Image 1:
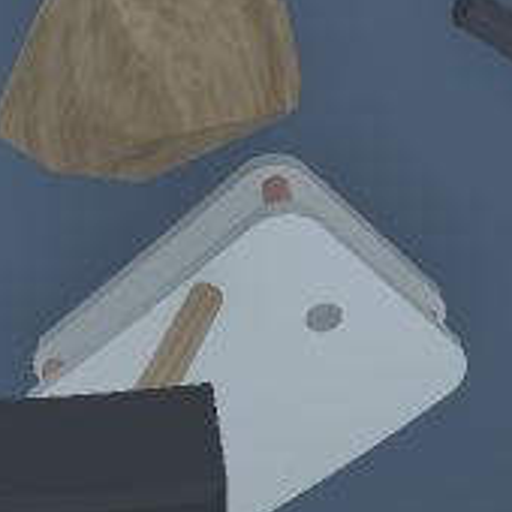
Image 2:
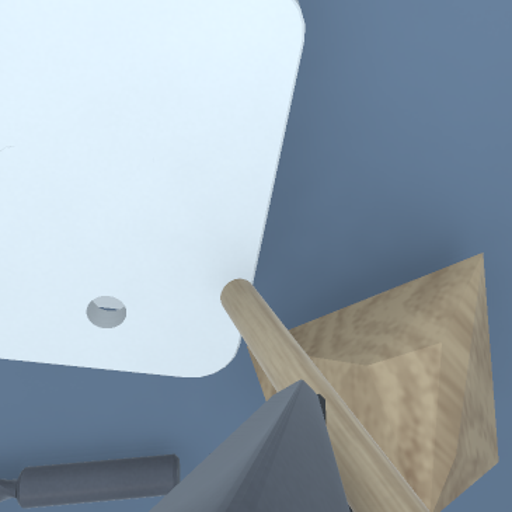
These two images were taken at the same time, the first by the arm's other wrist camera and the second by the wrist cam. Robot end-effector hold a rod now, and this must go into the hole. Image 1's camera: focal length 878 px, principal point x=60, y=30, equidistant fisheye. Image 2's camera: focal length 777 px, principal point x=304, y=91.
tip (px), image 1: x=206, y=296
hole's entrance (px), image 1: x=323, y=317
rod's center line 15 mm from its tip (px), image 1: x=174, y=356
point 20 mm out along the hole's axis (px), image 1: x=340, y=397
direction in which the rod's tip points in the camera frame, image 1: [0.45, -0.37, 0.82]
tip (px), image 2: x=237, y=296
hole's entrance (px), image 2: x=106, y=312
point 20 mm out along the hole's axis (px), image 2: x=84, y=402
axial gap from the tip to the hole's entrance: 3.5 mm
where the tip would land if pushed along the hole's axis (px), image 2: x=237, y=283
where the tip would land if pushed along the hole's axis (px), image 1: x=206, y=283
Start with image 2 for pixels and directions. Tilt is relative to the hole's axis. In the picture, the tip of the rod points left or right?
left
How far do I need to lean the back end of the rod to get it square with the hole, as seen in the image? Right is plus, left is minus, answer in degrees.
-13°
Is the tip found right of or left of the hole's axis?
right
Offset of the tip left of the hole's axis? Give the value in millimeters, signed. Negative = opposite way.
-20.5
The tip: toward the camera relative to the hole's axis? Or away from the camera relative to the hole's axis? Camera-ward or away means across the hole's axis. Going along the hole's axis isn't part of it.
toward
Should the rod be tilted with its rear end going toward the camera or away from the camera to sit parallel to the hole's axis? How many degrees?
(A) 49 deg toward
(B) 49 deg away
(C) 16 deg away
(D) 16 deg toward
C
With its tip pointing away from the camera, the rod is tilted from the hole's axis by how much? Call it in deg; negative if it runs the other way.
16
